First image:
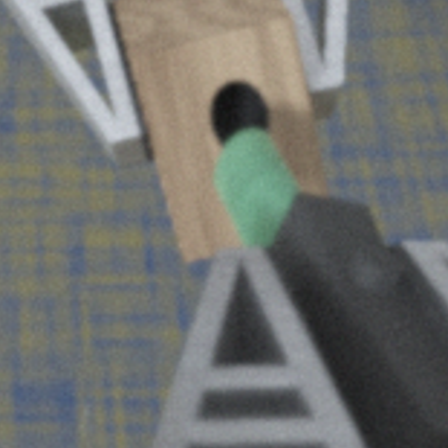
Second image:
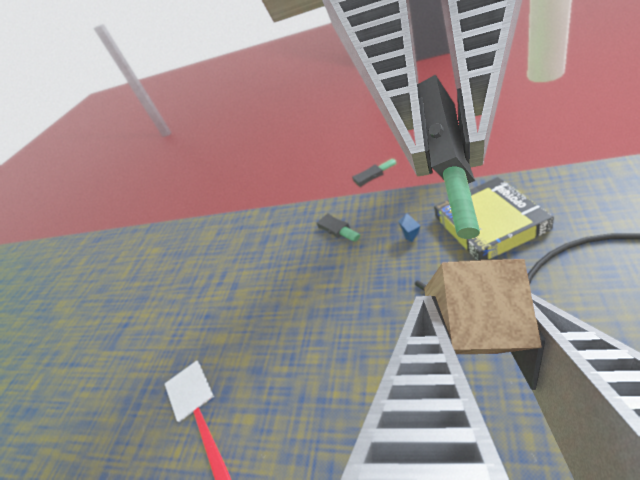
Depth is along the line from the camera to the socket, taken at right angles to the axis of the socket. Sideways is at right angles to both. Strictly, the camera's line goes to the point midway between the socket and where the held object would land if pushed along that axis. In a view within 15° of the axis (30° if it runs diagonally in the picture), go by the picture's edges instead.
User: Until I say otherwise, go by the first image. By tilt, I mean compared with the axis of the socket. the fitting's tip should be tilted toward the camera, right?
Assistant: no
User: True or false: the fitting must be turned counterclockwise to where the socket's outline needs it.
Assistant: True
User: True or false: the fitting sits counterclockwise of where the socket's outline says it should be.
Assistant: False.
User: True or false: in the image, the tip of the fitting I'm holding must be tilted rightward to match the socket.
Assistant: True
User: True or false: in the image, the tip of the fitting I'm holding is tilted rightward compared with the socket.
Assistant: False
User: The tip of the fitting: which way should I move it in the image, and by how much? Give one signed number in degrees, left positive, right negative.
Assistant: -2°
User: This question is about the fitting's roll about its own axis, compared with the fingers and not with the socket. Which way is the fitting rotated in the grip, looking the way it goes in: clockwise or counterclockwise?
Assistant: clockwise
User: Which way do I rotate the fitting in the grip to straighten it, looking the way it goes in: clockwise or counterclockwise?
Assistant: counterclockwise
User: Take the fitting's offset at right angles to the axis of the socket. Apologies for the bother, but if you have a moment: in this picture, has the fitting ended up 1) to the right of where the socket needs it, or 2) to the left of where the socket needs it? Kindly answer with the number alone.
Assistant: 2
